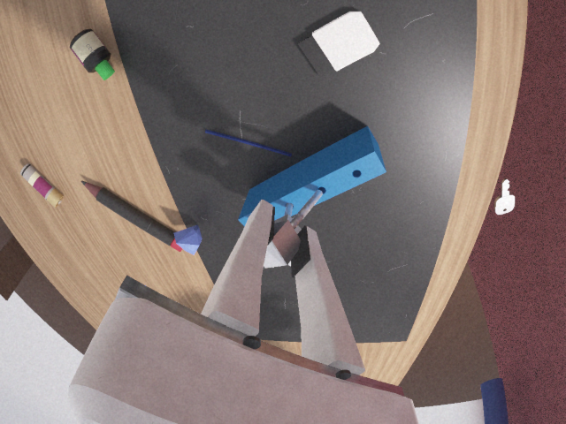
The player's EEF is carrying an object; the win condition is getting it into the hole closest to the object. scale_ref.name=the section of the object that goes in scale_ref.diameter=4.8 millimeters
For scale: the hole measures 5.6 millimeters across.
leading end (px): (319, 193)
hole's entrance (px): (321, 190)
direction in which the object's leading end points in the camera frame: [0.48, -0.52, 0.71]
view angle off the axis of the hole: 35.7 degrees
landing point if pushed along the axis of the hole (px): (319, 190)
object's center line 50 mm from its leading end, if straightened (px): (315, 248)
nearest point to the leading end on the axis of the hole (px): (321, 193)

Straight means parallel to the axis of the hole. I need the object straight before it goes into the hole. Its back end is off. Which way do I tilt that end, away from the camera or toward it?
Away from the camera.

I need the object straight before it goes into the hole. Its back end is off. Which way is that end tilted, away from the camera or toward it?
Toward the camera.

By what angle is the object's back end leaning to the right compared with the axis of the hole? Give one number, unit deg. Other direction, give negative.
-20.8

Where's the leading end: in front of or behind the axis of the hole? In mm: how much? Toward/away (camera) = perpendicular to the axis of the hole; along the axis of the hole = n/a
in front, 0.1 mm

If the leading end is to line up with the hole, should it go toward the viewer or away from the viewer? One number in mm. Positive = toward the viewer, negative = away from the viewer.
-0.1
